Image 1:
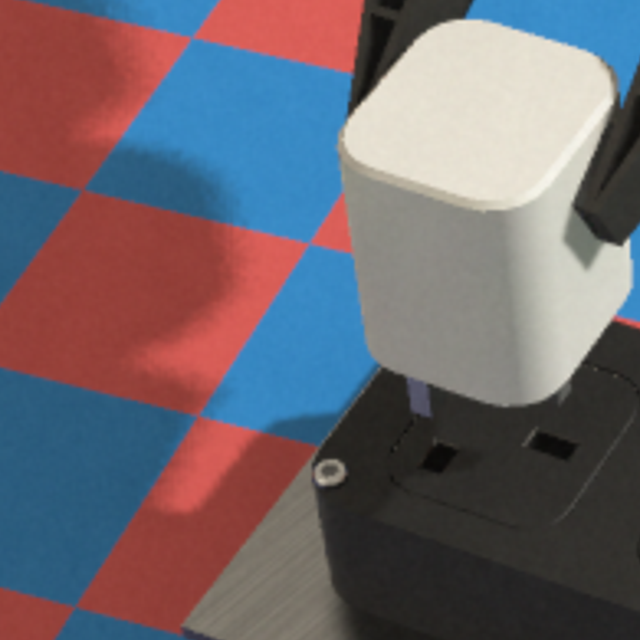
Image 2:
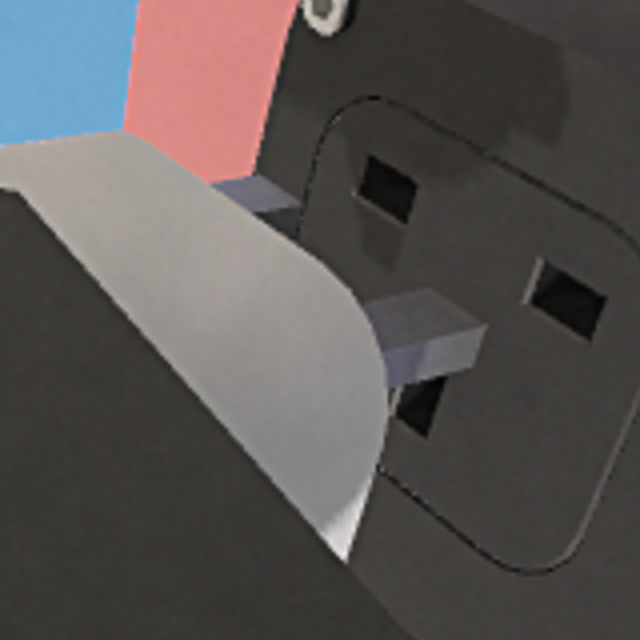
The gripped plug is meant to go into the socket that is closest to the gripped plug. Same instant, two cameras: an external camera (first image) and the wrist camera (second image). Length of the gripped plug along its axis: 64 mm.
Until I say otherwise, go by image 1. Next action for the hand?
It's lined up and straight, so guide it straight in.
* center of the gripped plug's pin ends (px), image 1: (508, 380)
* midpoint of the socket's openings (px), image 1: (514, 431)
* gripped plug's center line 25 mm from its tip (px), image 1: (497, 278)
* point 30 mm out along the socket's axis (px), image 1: (501, 313)
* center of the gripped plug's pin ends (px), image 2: (335, 352)
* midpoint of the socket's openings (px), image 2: (439, 329)
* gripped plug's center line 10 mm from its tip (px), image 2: (251, 373)
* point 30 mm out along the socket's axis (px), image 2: (191, 388)
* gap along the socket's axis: 13 mm
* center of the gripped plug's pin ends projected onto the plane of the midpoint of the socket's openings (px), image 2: (439, 327)
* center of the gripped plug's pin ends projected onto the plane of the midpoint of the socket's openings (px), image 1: (514, 431)

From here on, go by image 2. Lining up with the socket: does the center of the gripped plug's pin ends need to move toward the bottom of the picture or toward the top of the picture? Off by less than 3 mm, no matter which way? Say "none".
none
